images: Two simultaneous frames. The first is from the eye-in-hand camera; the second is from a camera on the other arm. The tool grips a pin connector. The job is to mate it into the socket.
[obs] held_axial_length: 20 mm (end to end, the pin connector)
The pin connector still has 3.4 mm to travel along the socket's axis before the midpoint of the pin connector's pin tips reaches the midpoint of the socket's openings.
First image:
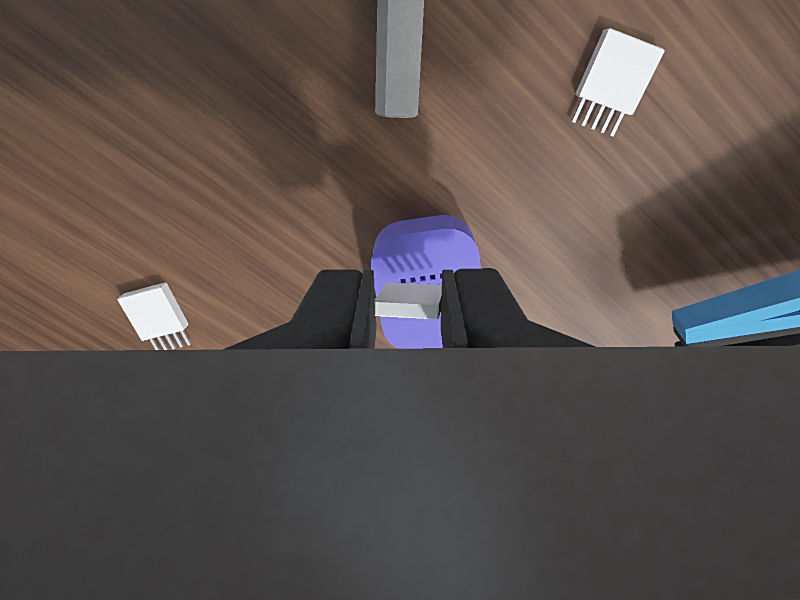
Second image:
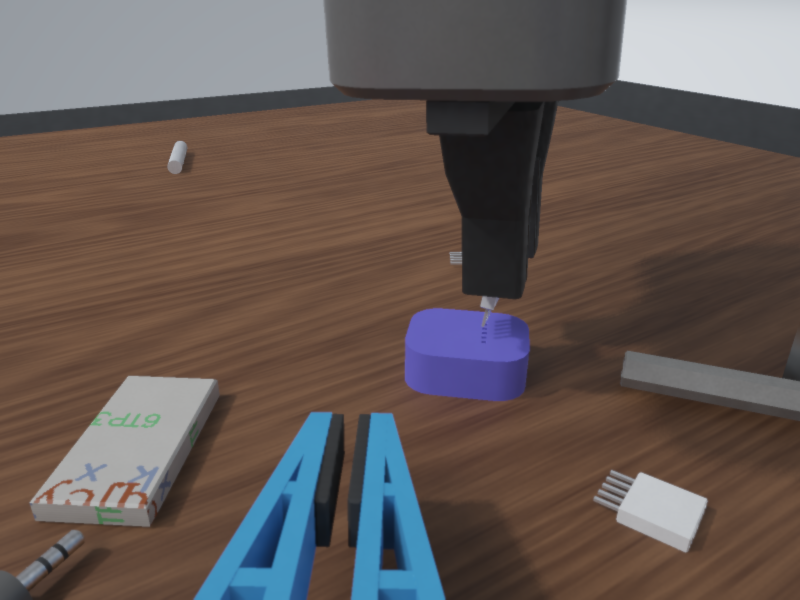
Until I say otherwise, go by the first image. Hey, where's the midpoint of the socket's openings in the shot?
(422, 278)
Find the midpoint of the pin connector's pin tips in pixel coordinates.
(418, 284)
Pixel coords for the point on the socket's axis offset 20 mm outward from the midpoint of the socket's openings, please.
(424, 314)
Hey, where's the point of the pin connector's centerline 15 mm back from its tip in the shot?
(409, 302)
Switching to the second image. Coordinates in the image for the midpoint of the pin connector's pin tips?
(485, 320)
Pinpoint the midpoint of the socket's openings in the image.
(484, 332)
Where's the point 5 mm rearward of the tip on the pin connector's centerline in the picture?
(489, 303)
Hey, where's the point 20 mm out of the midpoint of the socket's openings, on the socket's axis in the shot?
(489, 267)
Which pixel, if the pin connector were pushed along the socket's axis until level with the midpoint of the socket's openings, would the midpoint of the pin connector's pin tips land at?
(485, 330)
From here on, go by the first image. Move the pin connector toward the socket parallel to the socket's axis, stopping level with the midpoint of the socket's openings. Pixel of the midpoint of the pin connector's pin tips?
(418, 279)
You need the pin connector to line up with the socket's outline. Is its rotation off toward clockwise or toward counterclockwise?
It's off toward clockwise.
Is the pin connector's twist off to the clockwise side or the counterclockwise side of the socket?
clockwise
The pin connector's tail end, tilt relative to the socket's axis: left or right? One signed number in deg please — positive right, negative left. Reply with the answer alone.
-8.3
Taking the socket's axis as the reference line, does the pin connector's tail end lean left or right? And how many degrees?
left, 8.3°
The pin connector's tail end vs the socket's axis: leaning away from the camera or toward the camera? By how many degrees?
toward, 8.1°
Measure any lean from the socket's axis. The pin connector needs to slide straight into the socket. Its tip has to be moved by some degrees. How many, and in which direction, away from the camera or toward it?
8.1 degrees, toward the camera.
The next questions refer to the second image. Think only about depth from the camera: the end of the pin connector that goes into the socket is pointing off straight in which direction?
Toward the camera
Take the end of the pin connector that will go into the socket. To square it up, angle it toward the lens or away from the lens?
Away from the lens
